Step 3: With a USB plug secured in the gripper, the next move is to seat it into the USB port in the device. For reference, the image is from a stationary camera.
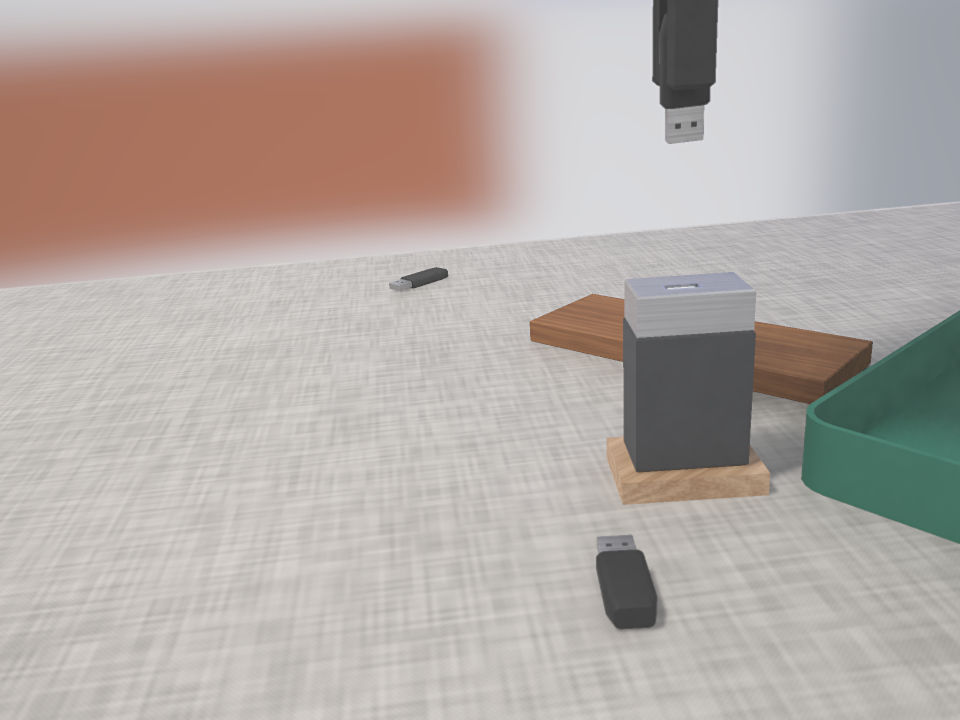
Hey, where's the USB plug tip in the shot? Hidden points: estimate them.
(684, 140)
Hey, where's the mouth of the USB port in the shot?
(681, 286)
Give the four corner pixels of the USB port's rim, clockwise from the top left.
(663, 285), (697, 283), (700, 286), (666, 289)
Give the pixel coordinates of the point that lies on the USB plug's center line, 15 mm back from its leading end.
(684, 95)
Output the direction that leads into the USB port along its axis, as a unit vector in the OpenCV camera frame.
[0.07, 0.93, 0.36]
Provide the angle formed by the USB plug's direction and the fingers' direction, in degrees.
8.9 degrees
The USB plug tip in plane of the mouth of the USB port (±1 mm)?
no
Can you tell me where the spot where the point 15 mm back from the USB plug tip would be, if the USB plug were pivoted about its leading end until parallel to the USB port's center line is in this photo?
(685, 93)
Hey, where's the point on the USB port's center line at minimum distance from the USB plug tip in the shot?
(684, 140)
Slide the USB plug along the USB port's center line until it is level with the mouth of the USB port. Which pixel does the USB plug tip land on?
(681, 285)
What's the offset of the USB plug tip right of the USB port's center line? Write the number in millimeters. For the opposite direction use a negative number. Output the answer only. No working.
-0.2
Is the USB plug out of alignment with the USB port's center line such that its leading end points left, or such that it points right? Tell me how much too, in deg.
right, 0.6 degrees
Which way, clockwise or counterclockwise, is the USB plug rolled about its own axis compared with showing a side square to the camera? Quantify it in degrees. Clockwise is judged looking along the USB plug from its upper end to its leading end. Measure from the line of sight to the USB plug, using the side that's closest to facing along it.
counterclockwise, 13.9 degrees
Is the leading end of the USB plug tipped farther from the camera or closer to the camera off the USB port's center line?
farther
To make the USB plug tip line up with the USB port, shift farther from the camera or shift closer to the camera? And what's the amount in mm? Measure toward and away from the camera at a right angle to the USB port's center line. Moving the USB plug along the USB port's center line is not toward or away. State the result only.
closer, 0.8 mm
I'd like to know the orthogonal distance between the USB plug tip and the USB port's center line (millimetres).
0.8 mm
